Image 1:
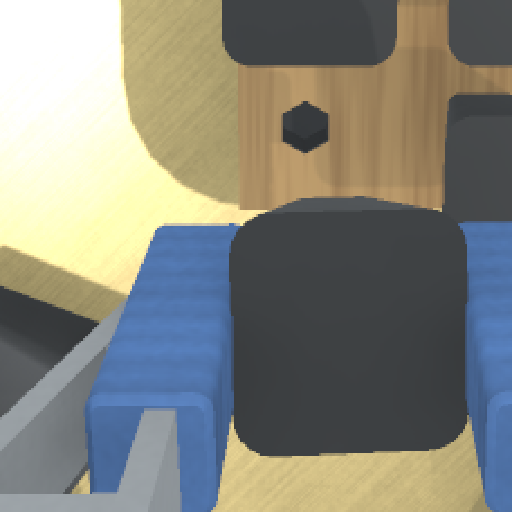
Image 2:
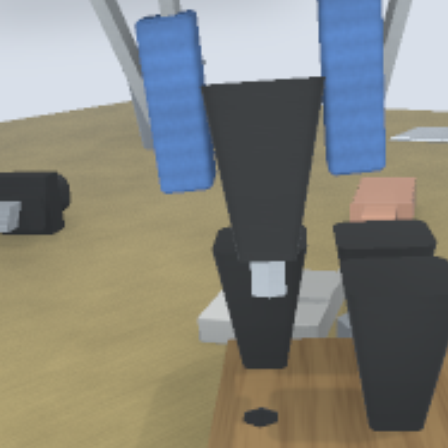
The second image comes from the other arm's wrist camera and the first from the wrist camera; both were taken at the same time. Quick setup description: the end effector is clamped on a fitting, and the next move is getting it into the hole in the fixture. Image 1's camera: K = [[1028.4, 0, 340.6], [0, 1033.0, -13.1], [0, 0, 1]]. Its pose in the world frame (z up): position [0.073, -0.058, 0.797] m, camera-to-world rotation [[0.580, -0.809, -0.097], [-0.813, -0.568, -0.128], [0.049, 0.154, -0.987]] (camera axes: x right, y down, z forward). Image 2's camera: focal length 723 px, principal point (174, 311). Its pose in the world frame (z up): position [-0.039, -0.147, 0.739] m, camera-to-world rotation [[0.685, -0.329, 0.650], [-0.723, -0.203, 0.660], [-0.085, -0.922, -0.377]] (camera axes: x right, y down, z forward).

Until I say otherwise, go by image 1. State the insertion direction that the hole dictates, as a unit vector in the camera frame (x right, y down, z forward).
[-0.05, -0.15, 0.99]

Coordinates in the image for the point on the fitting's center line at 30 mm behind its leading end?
(349, 329)

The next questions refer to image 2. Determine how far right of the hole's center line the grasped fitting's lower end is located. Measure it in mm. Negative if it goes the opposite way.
2

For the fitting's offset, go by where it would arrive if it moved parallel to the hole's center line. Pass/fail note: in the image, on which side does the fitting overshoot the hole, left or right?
Right

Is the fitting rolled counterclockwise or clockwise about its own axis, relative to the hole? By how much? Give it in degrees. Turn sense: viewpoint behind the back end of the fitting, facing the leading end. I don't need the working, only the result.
counterclockwise, 1°

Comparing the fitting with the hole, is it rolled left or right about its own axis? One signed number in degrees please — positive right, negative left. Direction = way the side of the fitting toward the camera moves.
1

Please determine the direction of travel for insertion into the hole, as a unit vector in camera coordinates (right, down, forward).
[0.08, 0.92, 0.38]

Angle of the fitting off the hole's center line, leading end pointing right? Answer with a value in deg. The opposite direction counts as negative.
-1

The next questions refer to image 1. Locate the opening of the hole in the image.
(305, 127)

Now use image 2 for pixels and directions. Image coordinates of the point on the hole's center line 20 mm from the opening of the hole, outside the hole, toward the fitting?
(255, 308)

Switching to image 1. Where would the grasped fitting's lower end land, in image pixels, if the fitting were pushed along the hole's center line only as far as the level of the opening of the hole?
(323, 154)

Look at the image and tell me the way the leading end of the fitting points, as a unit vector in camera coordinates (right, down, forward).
[-0.05, -0.01, 1.00]

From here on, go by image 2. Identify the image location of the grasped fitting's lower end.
(268, 293)

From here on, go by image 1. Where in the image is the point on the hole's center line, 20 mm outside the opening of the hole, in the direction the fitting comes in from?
(308, 183)

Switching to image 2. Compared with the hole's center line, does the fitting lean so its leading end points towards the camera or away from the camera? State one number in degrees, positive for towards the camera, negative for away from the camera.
9

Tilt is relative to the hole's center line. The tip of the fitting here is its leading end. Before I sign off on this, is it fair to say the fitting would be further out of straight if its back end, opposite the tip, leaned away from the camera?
Yes

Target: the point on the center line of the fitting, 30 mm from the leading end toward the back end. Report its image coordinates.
(263, 88)

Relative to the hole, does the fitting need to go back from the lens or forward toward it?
Back from the lens, 3 mm.

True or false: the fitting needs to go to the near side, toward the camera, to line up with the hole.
False

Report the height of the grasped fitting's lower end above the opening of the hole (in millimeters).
24 mm

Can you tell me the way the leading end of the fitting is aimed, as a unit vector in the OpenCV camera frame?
[0.06, 0.97, 0.24]

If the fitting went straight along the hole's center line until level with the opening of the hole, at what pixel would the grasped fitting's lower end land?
(274, 427)

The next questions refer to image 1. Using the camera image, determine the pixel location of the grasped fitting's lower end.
(331, 228)

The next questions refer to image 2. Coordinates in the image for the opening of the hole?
(260, 417)

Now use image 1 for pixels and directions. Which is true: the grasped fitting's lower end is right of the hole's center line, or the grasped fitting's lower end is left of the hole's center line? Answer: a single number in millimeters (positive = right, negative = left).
2

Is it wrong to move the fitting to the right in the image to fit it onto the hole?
Yes

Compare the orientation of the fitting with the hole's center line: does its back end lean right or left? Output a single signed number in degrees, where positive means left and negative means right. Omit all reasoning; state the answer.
-1

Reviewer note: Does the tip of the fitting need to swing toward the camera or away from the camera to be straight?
The tip needs to swing 8° toward the camera.
